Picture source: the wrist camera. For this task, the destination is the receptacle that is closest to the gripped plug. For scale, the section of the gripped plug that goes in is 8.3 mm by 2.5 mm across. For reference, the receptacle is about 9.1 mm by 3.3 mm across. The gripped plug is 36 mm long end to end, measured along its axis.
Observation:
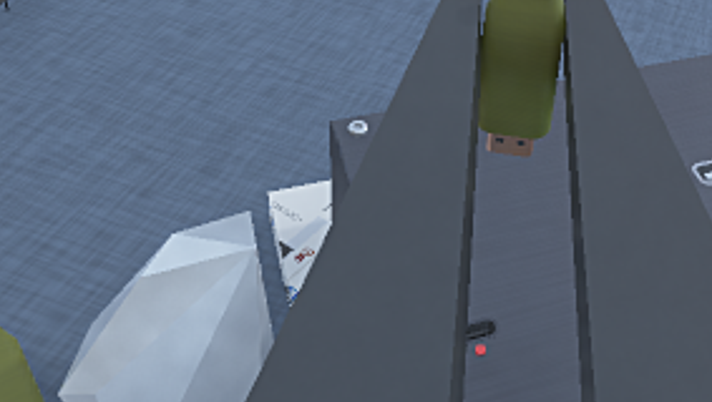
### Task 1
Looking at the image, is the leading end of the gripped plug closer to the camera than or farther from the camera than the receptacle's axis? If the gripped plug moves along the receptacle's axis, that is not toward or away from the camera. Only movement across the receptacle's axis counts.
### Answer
farther
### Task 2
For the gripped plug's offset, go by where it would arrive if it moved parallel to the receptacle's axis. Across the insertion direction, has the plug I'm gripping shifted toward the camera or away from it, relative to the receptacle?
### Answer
It has shifted away from the camera.
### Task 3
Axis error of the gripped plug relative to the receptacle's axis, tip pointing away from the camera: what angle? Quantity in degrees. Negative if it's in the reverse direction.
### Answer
1
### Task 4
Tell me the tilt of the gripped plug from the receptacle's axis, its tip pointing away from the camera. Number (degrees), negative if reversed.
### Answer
1
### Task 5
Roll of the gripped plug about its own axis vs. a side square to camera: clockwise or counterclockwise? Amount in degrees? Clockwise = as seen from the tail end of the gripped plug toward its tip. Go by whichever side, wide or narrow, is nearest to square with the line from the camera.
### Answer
clockwise, 2 degrees
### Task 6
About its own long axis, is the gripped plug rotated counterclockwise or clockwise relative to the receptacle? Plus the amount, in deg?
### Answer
clockwise, 27 degrees
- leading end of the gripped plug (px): (509, 150)
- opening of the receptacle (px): (472, 331)
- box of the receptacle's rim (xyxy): [449, 320, 495, 343]
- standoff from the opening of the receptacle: 38.2 mm
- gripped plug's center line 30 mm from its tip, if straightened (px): (524, 11)
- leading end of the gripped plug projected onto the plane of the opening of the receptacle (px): (493, 297)
